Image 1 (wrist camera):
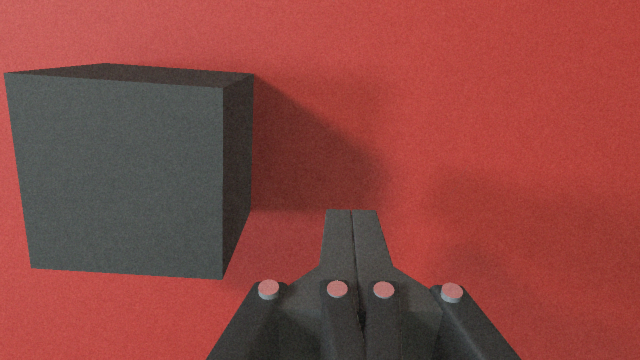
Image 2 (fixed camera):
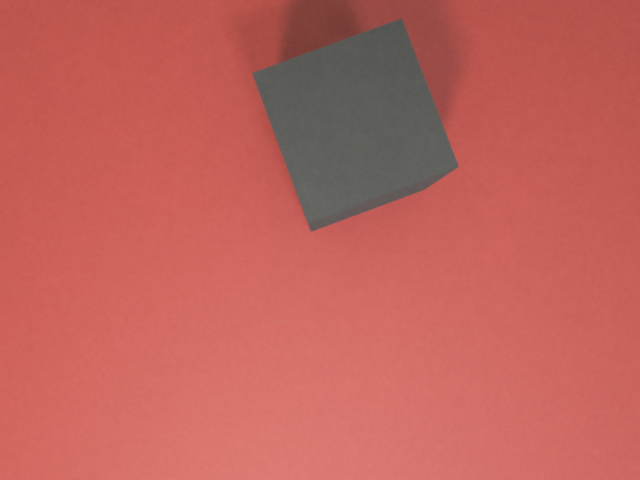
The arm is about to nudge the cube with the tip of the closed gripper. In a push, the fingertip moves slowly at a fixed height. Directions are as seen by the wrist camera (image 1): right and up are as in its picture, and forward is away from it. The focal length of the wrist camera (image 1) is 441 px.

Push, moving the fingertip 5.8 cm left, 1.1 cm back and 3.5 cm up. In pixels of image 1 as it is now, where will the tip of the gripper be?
[137, 110]

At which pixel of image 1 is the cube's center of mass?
[156, 158]

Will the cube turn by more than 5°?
Yes.

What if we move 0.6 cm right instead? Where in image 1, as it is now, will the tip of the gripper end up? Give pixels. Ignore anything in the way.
[369, 234]
